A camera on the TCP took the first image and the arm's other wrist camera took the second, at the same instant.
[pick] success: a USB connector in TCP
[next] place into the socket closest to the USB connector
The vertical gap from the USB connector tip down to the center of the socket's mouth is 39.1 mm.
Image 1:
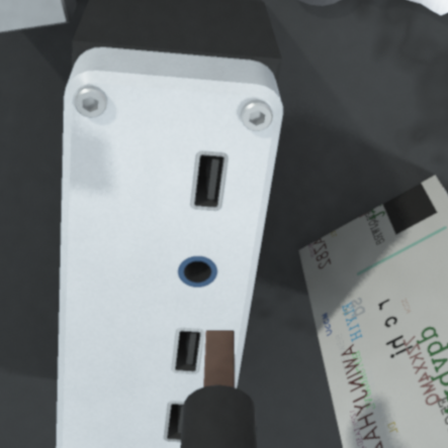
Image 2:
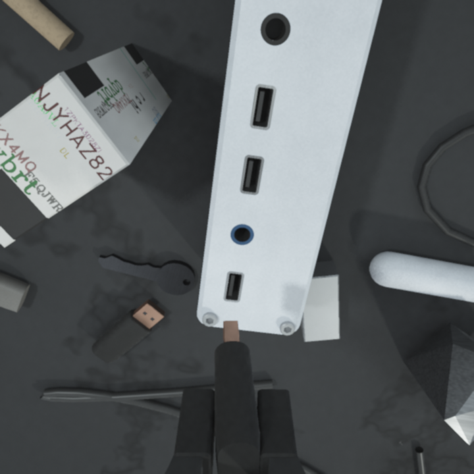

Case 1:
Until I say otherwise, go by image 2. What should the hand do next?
Swing the USB connector's tail end 3.2° to the left, pivoting on its tip. Turn it 7.6° clockwise, as seen from its tail end. Shift the USB connector 0.7 mm to the right and 7.8 mm further from the camera. Then guide it straight in.

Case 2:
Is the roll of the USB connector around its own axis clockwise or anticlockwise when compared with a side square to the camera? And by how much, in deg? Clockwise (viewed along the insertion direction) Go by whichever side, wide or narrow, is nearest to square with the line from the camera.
2.9° clockwise
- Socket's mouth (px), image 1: (209, 181)
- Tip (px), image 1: (220, 356)
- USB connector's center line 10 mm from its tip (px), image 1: (219, 410)
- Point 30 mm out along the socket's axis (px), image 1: (213, 279)
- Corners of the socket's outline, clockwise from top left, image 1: (199, 154), (224, 156), (217, 207), (193, 205)
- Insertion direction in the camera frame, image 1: [-0.02, -0.42, 0.91]
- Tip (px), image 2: (230, 336)
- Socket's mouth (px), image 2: (233, 287)
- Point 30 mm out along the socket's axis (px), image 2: (232, 336)
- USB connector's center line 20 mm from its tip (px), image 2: (233, 382)
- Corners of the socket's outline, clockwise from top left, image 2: (229, 272), (242, 274), (237, 300), (225, 299)
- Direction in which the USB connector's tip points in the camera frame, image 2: [-0.05, -0.44, 0.90]
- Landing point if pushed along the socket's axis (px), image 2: (232, 270)
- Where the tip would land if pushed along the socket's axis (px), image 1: (212, 212)
